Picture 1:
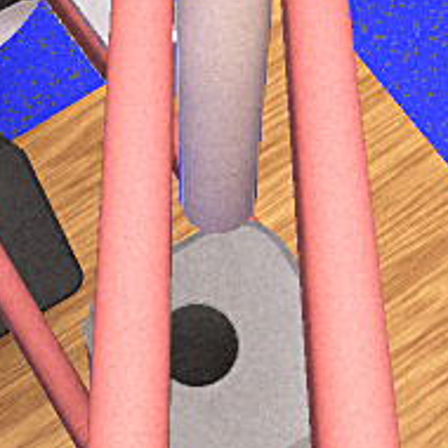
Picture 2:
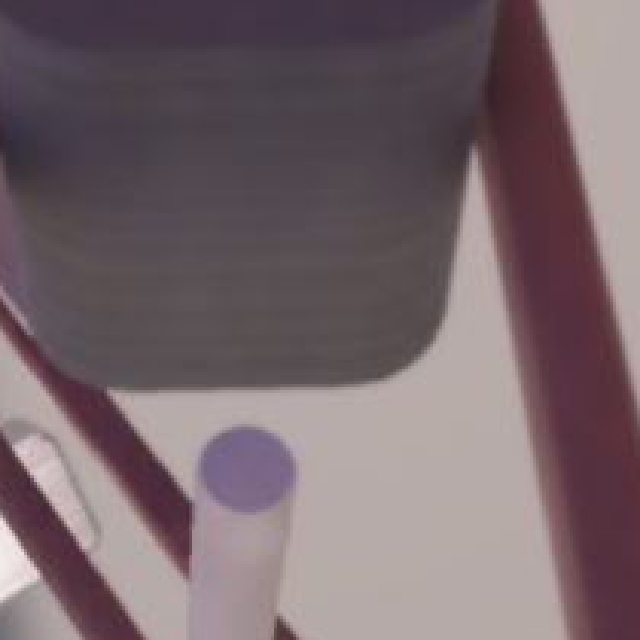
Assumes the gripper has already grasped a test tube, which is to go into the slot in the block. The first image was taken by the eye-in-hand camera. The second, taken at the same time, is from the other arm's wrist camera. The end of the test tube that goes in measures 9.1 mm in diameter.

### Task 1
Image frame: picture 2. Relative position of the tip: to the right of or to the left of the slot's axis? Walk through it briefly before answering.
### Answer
Tip at [246, 468], slot at [195, 231]
Gap along the axis ≈ 36.3 mm
Pushed straight in, it lands at [249, 261]
Its miss has a component of 54.1 px right
Scale that way ≈ 13.13 px/mm
Offset = 54.1 / 13.13 = 4.1 mm
So: right

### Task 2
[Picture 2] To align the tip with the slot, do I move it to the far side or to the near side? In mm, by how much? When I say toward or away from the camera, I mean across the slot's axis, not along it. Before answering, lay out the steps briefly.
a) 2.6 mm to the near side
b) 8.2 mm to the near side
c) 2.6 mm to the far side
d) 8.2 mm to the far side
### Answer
Picture 2: tip at [246, 468], slot at [195, 231]
Picture 1: tip at [217, 199], slot at [196, 343]
Let g be the gap along the axis, d the offset away from picture 2's camera, and s the offset to the right in picture 2
s ≈ 4.1 mm
In picture 2 it looks 21.0 mm out along the axis: 0.51 g - 0.86 d + 0.02 s = 21.0
In picture 1 it looks 1.9 mm across the axis (right is positive): 0.57 d + 0.82 s = 1.9
Solving: g = 36.7 mm, d = -2.6 mm
So: c

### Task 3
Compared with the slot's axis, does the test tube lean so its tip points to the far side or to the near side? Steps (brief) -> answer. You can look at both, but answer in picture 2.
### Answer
Tip at [246, 468]
30 mm back along its center line: [234, 588]
If it were straight, that would be at [245, 598]
The difference has a component of 9.8 px to the far side
At about 9.78 px/mm, that's 9.8 / 9.78 = 1.0 mm
Its back end leans asin(1.0 / 30) = 2° that way, so its tip points to the near side
So: near side

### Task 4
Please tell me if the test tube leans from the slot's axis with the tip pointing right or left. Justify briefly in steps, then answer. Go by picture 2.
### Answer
Tip at [246, 468]
30 mm back along its center line: [234, 588]
If it were straight, that would be at [245, 598]
The difference has a component of 10.3 px left
At about 9.95 px/mm, that's 10.3 / 9.95 = 1.0 mm
Its back end leans asin(1.0 / 30) = 2° that way, so its tip points right
So: right
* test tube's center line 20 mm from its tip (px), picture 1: [219, 129]
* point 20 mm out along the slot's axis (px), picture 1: [198, 287]
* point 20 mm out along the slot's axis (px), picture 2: [198, 355]
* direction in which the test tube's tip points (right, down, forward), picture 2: [0.01, -0.62, -0.78]
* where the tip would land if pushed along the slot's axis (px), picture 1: [211, 311]

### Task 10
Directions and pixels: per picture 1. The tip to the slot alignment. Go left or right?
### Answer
left

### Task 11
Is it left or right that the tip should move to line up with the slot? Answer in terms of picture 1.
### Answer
left
